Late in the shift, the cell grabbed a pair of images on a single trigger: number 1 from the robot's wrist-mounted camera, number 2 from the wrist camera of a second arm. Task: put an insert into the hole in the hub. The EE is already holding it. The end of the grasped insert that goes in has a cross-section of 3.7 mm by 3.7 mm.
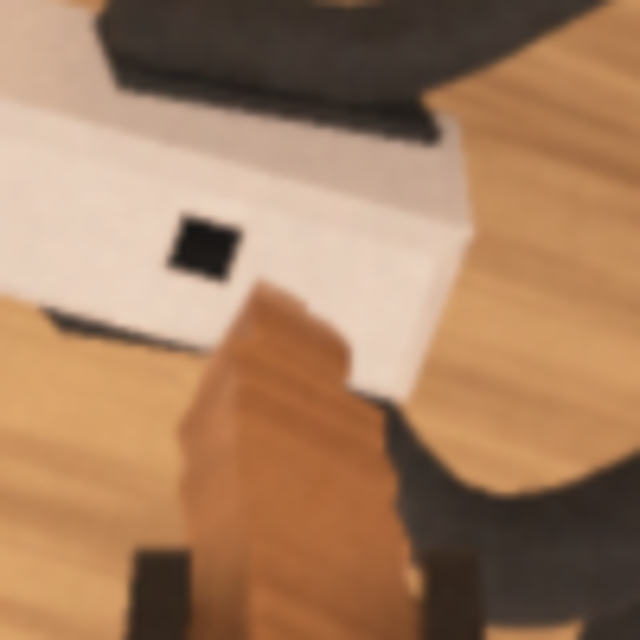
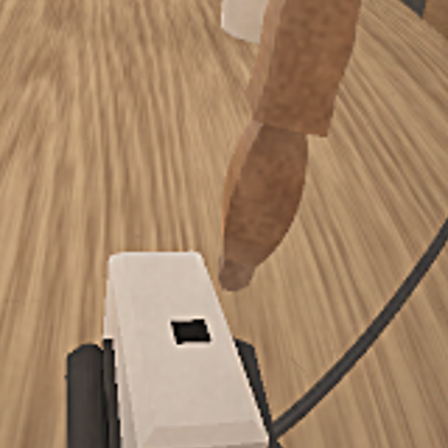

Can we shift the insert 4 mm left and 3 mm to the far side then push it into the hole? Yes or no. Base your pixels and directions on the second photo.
No. Tilt the insert's back end 8° left and 3° to the near side, pivoting on its tip. Turn it 13° counterclockwise, as seen from its back end. Then make that move, and guide it straight in.

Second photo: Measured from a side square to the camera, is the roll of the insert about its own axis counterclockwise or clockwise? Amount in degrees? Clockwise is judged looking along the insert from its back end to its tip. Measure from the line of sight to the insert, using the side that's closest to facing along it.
Hard to tell from this view: somewhere between 10° clockwise and 26° counterclockwise. I'd look again from closer, or from another side.
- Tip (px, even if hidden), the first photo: x=267, y=302
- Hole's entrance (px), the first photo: x=204, y=249
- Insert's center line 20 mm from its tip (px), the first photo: x=279, y=416
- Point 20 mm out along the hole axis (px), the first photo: x=199, y=393
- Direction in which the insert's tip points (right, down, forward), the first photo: [-0.05, -0.45, 0.89]
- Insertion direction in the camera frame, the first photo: [-0.01, -0.57, 0.82]
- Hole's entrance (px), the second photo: x=190, y=331
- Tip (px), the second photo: x=228, y=286
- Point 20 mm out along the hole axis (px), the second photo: x=212, y=194
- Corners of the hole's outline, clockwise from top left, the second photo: x=172, y=321, x=203, y=320, x=210, y=341, x=177, y=342
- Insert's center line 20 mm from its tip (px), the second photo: x=280, y=127
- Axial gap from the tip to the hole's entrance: 10 mm
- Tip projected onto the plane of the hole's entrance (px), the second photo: x=215, y=349
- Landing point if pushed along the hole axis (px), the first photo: x=267, y=233

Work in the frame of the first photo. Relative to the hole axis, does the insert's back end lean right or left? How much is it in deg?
Right, 2°

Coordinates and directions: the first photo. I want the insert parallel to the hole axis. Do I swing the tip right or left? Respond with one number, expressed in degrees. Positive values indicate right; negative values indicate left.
2
